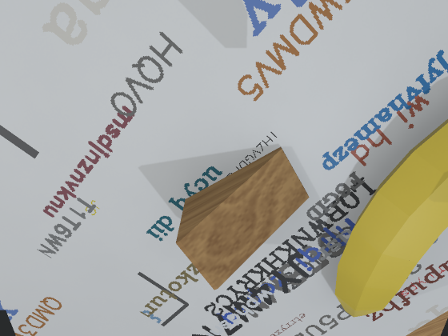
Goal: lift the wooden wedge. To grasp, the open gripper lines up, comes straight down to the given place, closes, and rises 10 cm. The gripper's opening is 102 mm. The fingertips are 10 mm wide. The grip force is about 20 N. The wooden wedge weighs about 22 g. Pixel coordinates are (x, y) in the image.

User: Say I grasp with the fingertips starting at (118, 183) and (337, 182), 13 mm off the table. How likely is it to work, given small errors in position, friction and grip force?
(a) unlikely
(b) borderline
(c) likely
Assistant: a
